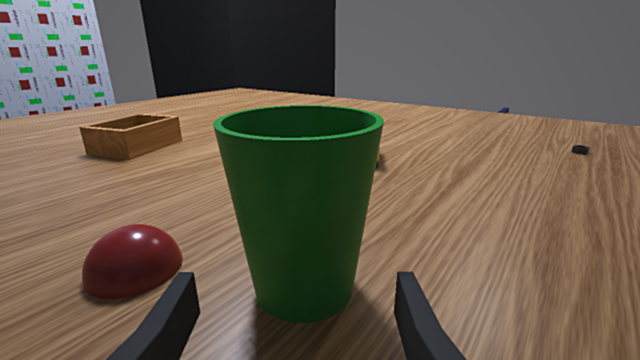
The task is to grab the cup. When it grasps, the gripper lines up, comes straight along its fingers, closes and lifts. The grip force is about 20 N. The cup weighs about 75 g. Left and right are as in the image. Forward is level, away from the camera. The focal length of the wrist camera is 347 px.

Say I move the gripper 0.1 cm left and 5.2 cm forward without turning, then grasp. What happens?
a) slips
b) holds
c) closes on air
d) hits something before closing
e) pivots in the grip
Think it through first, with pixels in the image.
Open fingertips: [229, 225] and [373, 224]
Their height above the table: 4.8 cm
Way in: clear.
The fingers overlap it by 2.4 cm from their tips.
Width at the pads: 6.6 cm
Once gripped, the pads press on it about 20° from head-on.
Weight: about 75 g
Center of mass: [302, 215]
The pads can hold that.
Answer: b
